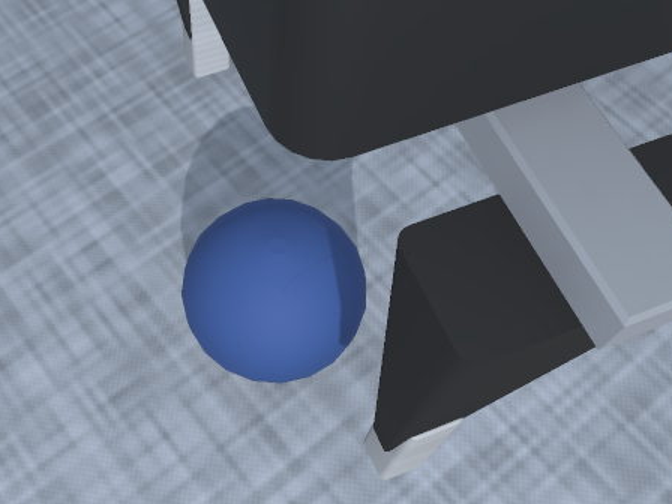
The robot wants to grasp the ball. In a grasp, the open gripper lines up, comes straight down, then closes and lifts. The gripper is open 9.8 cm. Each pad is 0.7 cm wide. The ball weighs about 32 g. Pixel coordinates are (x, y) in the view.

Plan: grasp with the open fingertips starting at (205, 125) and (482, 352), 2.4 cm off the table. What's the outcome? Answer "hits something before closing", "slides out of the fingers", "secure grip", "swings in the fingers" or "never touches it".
slides out of the fingers
